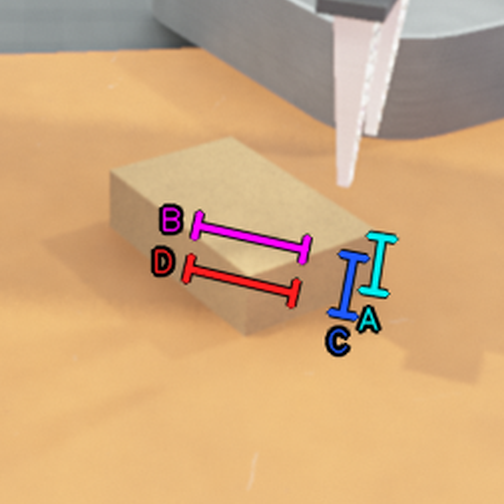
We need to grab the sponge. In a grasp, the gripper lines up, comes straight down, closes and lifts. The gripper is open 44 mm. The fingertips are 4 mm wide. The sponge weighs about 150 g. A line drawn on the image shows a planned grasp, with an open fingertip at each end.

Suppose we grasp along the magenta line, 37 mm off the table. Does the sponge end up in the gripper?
No.
